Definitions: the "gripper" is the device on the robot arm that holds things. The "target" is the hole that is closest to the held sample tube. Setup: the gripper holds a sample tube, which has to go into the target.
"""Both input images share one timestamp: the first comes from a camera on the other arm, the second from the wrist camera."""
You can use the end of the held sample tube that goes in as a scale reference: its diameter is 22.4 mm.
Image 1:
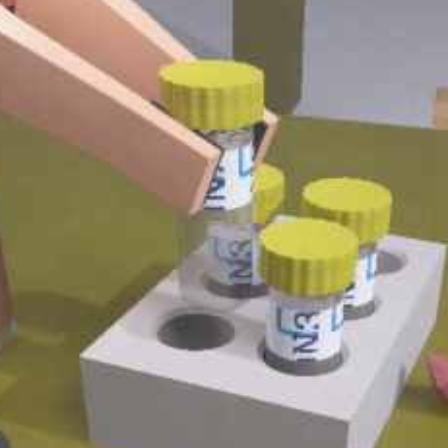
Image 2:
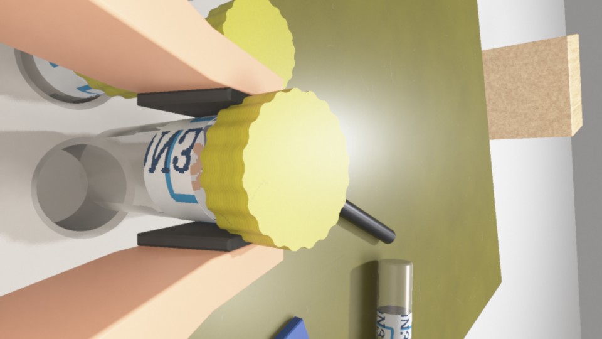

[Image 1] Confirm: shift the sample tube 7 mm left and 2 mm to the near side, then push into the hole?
Yes. It's already straight, so go ahead.
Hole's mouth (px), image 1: [196, 327]
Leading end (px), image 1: [216, 295]
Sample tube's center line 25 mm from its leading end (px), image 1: [214, 219]
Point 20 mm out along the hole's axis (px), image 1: [194, 269]
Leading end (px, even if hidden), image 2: [120, 169]
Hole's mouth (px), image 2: [87, 187]
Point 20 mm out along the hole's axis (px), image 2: [122, 190]
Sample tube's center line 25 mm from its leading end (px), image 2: [171, 169]
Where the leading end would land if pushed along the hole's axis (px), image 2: [103, 169]
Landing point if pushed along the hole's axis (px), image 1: [216, 323]

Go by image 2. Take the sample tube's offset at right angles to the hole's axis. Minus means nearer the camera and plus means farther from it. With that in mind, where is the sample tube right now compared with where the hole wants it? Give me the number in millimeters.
+4 mm

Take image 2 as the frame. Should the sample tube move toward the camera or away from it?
toward
